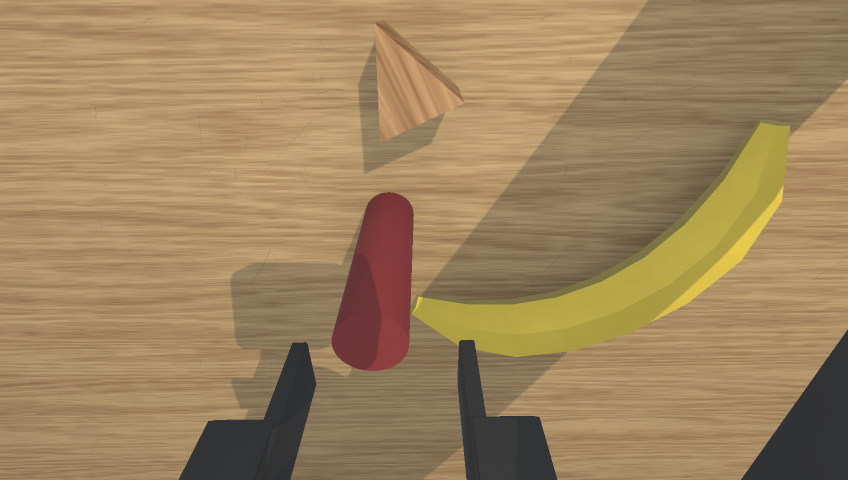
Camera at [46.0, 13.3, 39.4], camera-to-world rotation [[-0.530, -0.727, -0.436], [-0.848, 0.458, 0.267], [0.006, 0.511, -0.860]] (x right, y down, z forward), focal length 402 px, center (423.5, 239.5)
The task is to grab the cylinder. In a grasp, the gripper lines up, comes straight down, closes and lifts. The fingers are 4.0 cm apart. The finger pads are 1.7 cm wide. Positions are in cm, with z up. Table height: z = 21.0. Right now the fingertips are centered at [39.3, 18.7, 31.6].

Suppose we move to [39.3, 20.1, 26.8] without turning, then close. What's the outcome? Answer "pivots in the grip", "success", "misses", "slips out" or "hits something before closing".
success
